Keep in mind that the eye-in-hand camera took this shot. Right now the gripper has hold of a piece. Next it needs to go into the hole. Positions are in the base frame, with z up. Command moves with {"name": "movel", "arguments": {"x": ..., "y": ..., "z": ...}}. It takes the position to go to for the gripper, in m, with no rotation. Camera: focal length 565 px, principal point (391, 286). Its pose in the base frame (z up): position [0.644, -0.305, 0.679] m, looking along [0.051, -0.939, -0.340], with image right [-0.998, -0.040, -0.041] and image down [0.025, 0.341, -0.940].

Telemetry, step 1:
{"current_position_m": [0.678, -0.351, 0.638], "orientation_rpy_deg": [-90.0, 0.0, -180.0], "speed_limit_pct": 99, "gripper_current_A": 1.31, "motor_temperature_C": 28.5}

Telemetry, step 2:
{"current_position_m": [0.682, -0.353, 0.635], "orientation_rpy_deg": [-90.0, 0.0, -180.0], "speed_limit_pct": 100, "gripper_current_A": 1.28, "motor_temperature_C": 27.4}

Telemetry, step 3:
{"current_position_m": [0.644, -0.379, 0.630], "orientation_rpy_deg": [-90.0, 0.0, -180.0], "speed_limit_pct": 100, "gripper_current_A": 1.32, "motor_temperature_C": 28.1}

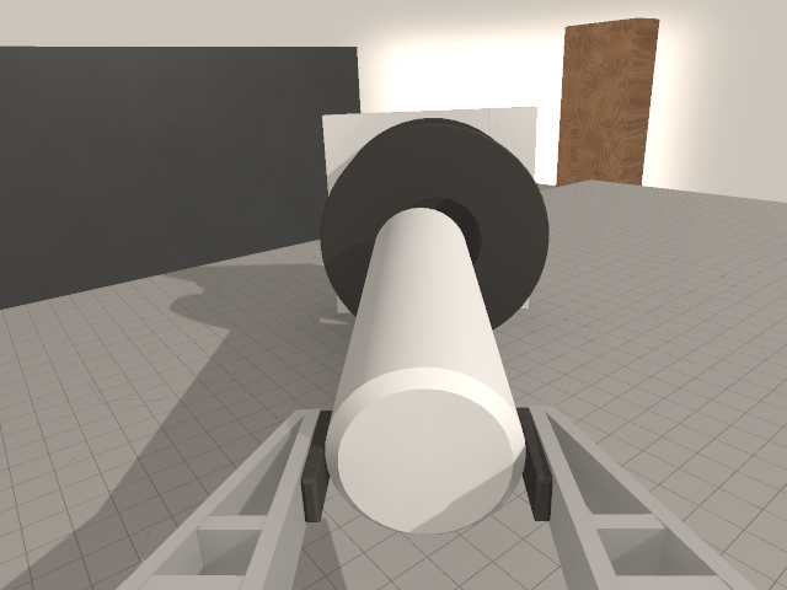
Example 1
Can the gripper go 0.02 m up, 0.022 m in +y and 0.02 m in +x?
{"name": "movel", "arguments": {"x": 0.664, "y": -0.357, "z": 0.650}}
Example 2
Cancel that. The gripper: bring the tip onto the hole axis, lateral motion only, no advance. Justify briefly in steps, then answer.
Now at [0.644, -0.379, 0.630]
Move by [-0.005, 0.000, 0.001]
x: 0.644 - 0.005 = 0.639
y: -0.379 + 0.000 = -0.379
z: 0.630 + 0.001 = 0.631
So: {"name": "movel", "arguments": {"x": 0.639, "y": -0.379, "z": 0.631}}
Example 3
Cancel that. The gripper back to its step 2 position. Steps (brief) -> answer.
Now at [0.644, -0.379, 0.630]
Move by [0.038, 0.026, 0.005]
x: 0.644 + 0.038 = 0.682
y: -0.379 + 0.026 = -0.353
z: 0.630 + 0.005 = 0.635
So: {"name": "movel", "arguments": {"x": 0.682, "y": -0.353, "z": 0.635}}
